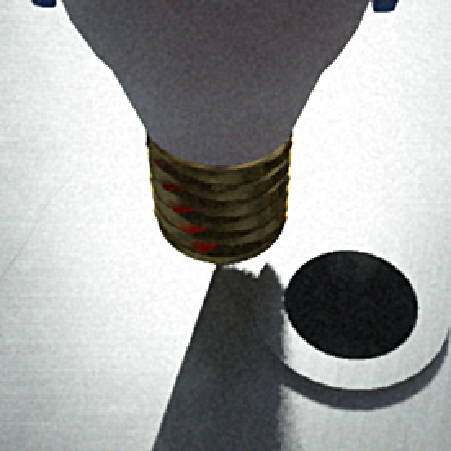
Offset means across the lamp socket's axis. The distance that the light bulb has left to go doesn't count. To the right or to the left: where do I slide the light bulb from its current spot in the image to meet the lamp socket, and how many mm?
To the right, 27 mm
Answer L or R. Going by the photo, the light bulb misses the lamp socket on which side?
L
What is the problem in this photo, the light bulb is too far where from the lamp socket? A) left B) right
A
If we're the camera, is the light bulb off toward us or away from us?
away from us
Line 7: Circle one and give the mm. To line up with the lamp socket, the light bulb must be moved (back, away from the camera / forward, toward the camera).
Forward, toward the camera, 11 mm
